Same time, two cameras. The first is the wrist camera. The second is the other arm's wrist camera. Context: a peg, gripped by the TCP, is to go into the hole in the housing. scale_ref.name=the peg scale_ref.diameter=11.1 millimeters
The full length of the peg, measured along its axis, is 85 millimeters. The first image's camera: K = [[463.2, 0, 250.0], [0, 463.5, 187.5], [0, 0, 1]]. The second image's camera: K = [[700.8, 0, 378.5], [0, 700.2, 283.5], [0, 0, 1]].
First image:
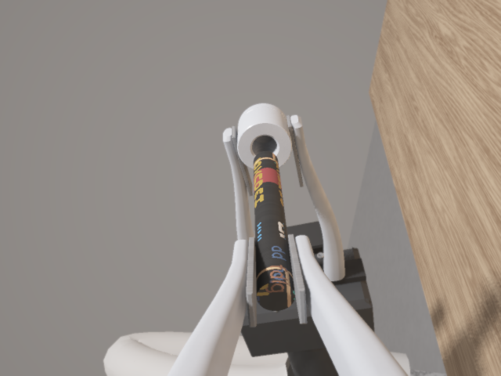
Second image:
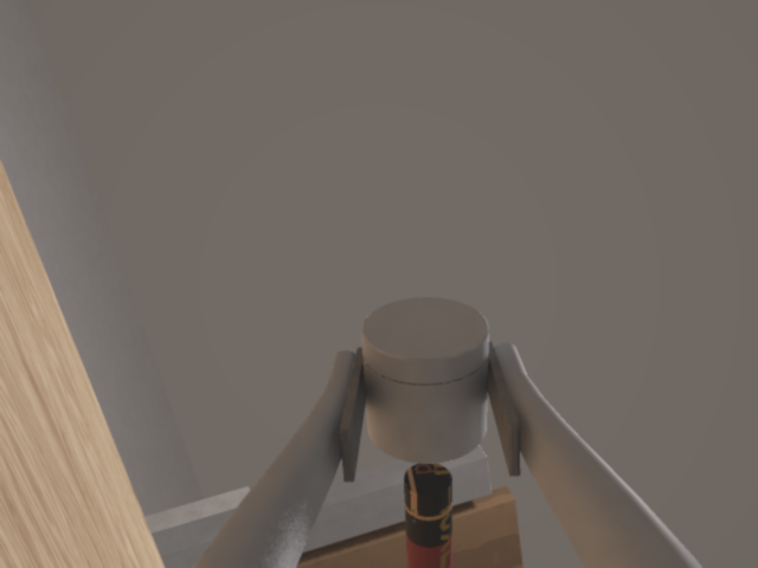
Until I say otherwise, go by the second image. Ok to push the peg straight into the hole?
Yes. It's lined up and straight, so push it straight in.
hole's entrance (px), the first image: (264, 147)
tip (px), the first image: (265, 162)
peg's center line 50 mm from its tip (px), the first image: (270, 226)
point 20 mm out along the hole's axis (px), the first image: (266, 167)
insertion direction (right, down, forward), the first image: [-0.01, -0.50, 0.86]
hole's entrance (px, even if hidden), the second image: (426, 425)
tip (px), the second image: (427, 478)
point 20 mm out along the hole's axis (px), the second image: (428, 495)
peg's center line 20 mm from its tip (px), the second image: (429, 542)
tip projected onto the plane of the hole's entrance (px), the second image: (426, 425)
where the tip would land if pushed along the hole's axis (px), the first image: (264, 147)
